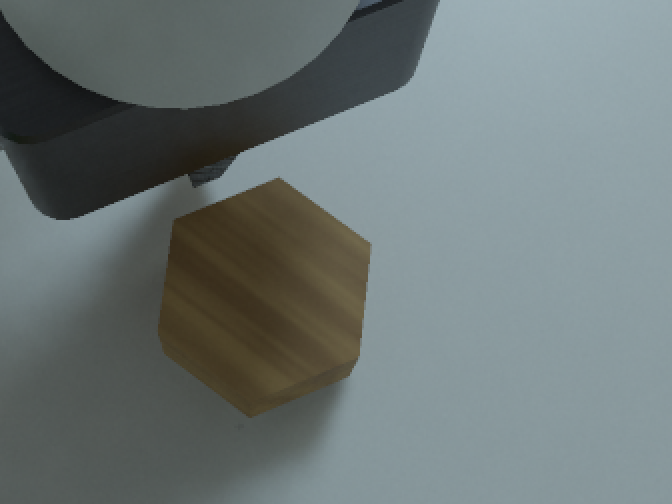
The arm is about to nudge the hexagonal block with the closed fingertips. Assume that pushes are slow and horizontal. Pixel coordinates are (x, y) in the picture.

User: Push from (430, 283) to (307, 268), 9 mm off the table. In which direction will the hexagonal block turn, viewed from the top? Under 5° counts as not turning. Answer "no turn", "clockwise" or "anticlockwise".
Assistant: anticlockwise
